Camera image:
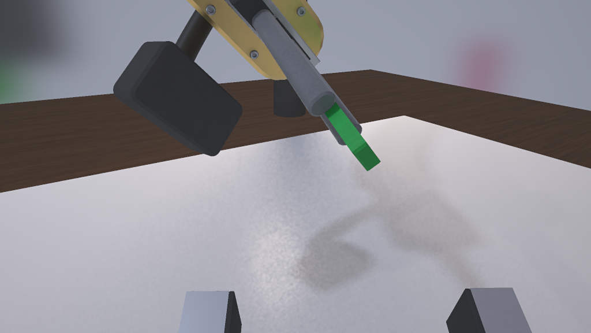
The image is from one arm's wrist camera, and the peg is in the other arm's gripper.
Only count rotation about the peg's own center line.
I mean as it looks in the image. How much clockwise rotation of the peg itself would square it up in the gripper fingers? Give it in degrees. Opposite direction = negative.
-3
